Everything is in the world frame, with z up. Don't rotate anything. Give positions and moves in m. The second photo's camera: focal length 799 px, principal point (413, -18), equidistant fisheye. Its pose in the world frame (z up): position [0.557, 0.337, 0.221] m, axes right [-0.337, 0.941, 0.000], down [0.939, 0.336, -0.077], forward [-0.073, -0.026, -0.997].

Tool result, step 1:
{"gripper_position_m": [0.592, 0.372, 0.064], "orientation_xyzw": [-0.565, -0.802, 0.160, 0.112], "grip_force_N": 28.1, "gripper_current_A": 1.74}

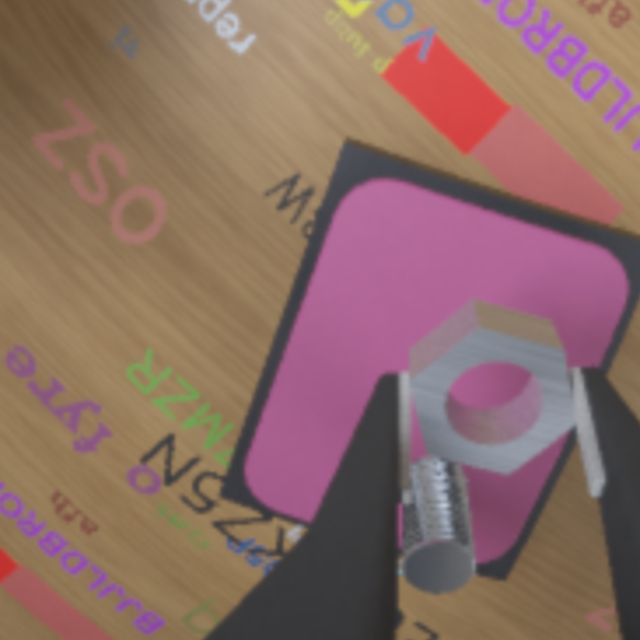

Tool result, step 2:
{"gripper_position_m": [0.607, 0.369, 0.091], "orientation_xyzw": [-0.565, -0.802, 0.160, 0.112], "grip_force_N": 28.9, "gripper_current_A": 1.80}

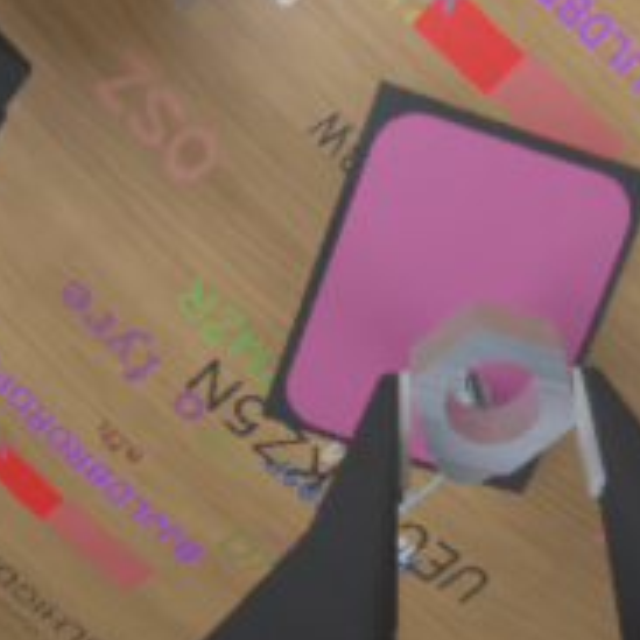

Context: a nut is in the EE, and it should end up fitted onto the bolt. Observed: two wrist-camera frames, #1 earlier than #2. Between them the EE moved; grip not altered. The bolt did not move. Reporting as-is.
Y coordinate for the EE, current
0.369 m
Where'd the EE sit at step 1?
[0.592, 0.372, 0.064]
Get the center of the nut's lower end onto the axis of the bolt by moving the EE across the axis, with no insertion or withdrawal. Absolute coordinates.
[0.642, 0.381, 0.091]
